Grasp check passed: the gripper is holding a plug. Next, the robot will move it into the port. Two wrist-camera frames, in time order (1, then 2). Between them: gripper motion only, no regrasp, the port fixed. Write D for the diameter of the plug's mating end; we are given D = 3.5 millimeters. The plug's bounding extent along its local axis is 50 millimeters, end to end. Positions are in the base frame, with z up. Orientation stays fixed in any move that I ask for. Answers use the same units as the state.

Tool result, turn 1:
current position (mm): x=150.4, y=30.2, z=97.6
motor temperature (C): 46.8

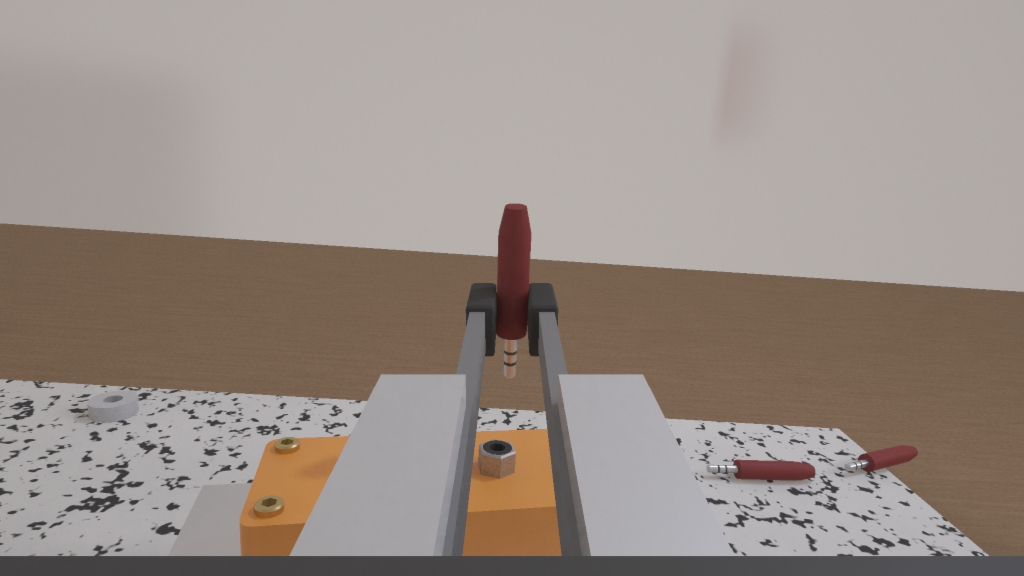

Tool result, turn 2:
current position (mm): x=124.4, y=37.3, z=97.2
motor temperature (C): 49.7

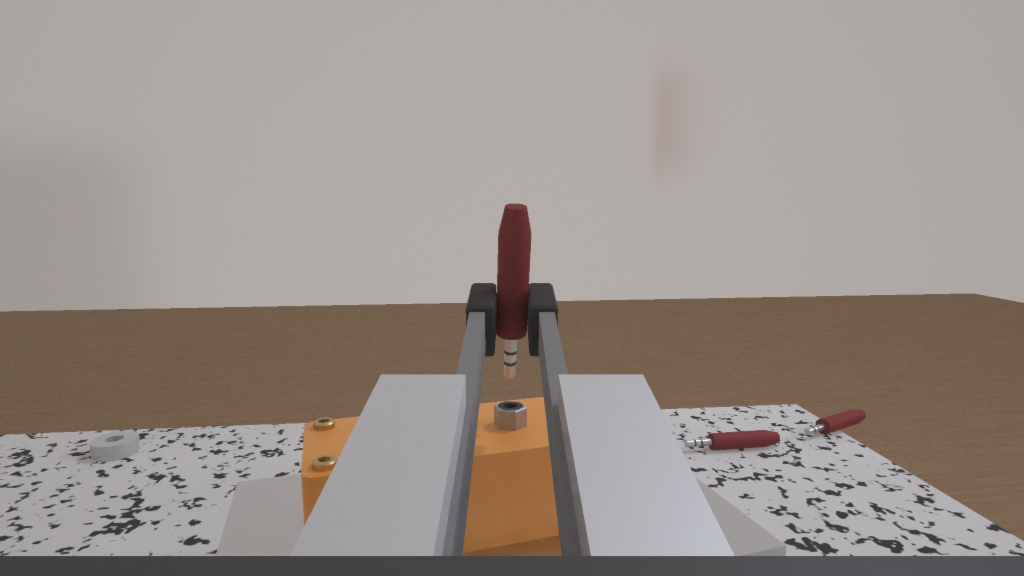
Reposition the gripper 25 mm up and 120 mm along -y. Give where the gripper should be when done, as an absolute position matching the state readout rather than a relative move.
x=124.4, y=-82.7, z=122.2

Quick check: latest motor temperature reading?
49.7 C

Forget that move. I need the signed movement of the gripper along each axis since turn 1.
x=-26.0, y=7.1, z=-0.4

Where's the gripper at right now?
x=124.4, y=37.3, z=97.2
